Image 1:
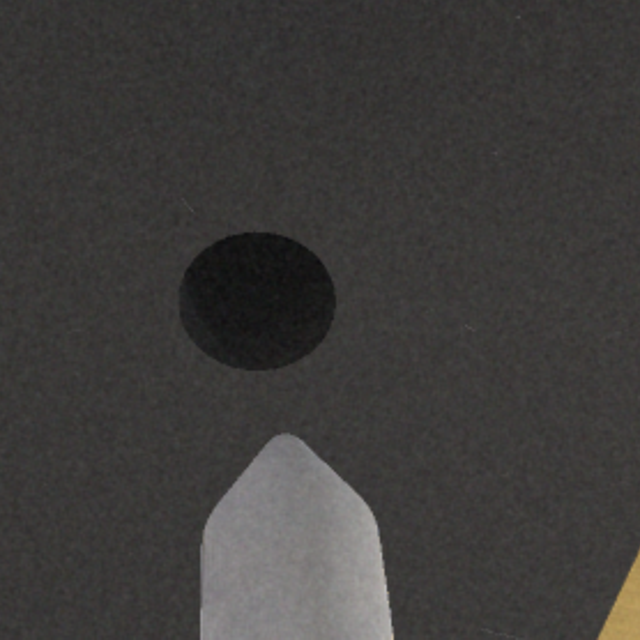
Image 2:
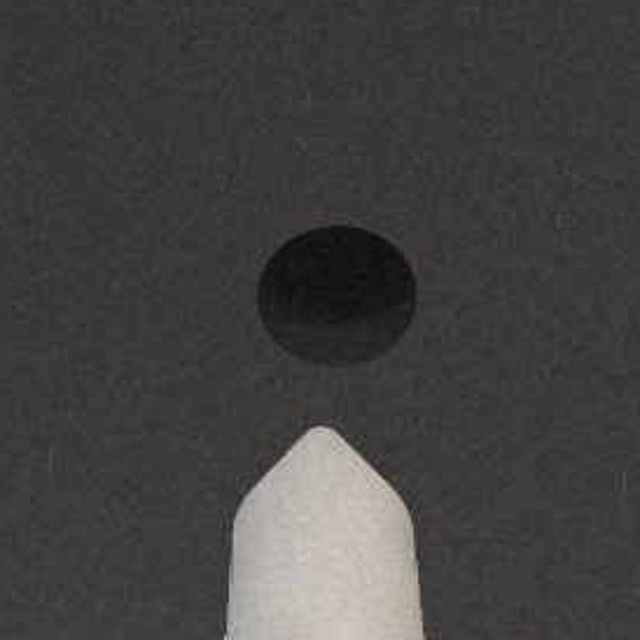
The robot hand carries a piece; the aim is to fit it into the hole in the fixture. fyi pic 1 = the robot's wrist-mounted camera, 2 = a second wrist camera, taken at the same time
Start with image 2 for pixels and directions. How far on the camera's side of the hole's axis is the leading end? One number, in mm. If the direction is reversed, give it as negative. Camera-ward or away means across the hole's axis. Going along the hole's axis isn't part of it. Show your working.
Image 2: leading end at (321, 444), hole at (337, 297)
Image 1: leading end at (285, 451), hole at (257, 302)
Let g be the gap along the axis, d the offset away from image 2's camera, and s the offset to the right in image 2
s ≈ -2.2 mm
In image 2 it looks 10.8 mm out along the axis: 0.51 g + 0.86 d + 0.01 s = 10.8
In image 1 it looks 11.1 mm out along the axis: 0.51 g - 0.15 d + 0.85 s = 11.1
Solving: g = 24.8 mm, d = -2.1 mm
Final answer: 2.1

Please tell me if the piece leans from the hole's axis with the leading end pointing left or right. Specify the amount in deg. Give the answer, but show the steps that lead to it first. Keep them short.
Leading end at (321, 444)
10 mm back along its center line: (322, 527)
If it were straight, that would be at (326, 531)
The difference has a component of 3.6 px left
At about 14.32 px/mm, that's 3.6 / 14.32 = 0.3 mm
Its back end leans asin(0.3 / 10) = 2° that way, so its leading end points right
Final answer: right, 2°
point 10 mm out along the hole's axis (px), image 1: (255, 363)
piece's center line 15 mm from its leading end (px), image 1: (293, 581)
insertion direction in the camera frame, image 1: [0.00, -0.32, 0.95]
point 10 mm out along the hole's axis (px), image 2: (342, 358)
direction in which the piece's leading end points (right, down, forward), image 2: [0.03, -0.29, 0.96]
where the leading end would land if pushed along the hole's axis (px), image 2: (311, 277)
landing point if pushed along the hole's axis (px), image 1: (284, 286)
